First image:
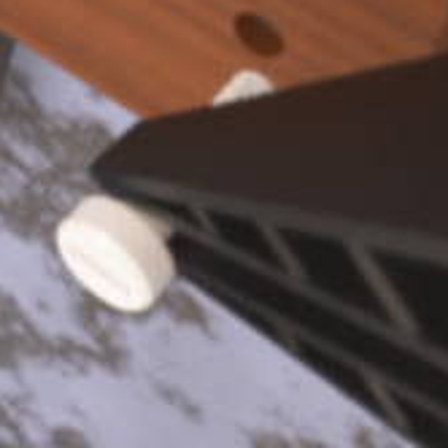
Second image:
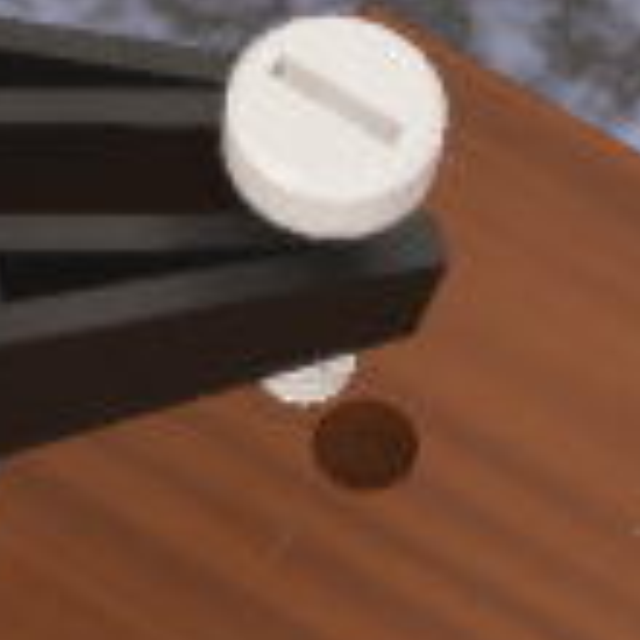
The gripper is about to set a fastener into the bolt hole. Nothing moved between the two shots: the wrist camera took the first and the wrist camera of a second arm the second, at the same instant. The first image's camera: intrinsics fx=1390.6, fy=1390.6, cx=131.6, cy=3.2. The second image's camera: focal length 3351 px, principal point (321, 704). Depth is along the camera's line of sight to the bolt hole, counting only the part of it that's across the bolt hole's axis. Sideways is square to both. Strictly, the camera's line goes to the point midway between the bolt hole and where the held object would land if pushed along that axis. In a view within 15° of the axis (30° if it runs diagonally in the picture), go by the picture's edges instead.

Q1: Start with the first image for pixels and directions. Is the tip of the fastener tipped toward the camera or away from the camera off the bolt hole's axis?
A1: Toward
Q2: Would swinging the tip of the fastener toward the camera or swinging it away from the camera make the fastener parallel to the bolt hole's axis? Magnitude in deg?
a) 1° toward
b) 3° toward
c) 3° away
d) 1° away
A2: c
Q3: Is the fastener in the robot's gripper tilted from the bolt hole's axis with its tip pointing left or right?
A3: Right
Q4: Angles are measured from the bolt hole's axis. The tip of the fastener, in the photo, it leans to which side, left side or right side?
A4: right
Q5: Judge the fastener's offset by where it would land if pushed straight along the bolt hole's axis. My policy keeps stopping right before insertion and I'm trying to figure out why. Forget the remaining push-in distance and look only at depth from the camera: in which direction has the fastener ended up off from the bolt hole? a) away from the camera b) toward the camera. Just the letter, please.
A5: b
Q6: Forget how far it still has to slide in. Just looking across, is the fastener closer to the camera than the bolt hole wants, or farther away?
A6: closer
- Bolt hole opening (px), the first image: (258, 35)
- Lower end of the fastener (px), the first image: (259, 92)
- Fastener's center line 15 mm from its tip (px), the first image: (174, 186)
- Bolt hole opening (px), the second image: (365, 445)
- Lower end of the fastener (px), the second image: (301, 361)
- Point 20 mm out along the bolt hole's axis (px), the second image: (372, 275)
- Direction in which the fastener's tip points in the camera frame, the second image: [-0.07, 0.41, 0.91]
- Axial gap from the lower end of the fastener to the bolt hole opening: 7 mm
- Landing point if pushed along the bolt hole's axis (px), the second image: (301, 418)
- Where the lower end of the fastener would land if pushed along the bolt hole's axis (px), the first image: (292, 51)
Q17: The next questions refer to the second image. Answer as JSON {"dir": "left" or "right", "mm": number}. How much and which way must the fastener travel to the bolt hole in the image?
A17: {"dir": "right", "mm": 4}
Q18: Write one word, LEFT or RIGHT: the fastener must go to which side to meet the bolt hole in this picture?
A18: RIGHT
